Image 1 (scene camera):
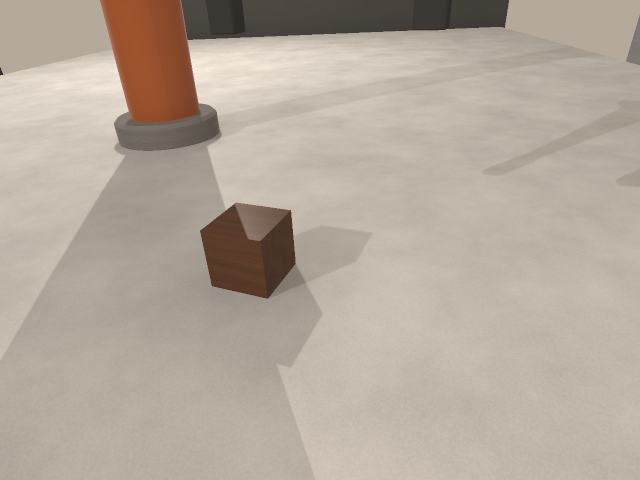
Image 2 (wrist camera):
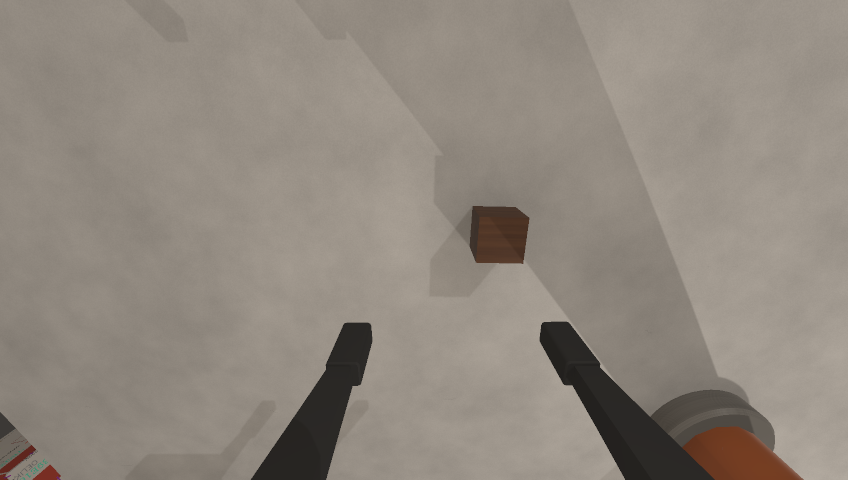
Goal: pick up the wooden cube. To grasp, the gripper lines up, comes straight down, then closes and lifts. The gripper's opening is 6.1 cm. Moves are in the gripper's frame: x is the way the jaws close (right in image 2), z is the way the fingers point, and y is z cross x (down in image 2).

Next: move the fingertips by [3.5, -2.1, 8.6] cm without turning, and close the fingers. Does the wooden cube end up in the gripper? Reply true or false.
true
